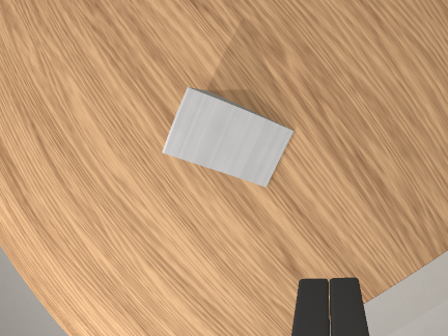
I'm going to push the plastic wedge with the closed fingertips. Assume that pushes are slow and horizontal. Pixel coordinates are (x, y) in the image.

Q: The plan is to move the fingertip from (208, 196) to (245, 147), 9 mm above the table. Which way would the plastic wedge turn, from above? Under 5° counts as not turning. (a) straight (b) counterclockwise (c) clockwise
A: b
